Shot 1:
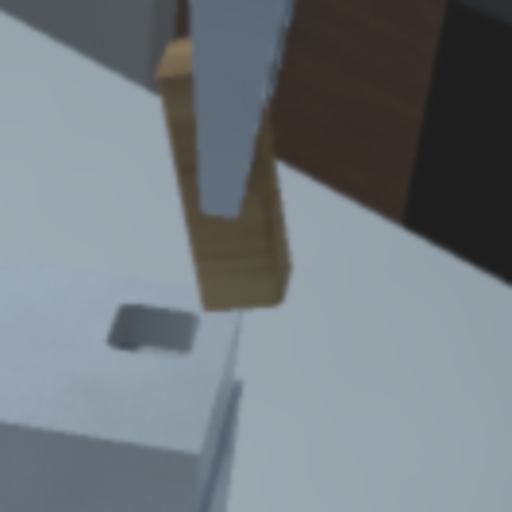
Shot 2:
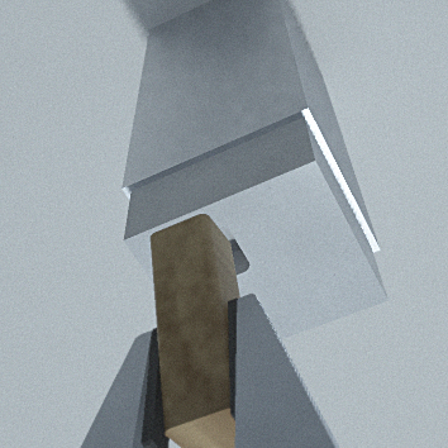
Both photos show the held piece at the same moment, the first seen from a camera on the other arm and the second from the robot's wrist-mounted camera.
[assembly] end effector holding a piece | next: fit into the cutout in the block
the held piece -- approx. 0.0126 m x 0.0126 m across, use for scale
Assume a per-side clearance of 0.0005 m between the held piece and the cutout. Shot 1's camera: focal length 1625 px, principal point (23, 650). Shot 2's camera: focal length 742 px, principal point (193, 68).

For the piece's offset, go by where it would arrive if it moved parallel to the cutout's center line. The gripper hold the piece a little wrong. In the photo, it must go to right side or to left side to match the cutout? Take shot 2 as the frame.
Right side
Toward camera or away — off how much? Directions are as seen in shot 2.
13.8 mm toward the camera.
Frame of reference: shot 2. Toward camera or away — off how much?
13.8 mm toward the camera.
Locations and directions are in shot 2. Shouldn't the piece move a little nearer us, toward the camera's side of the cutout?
No
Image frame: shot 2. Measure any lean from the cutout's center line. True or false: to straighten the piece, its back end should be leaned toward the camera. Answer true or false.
true
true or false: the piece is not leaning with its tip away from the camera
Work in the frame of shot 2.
true
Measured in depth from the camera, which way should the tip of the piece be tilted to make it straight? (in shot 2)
Away from the camera
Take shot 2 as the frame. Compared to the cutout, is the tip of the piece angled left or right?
Left.
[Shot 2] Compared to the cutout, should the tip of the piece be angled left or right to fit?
Right.
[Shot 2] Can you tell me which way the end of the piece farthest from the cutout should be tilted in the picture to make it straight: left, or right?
Left
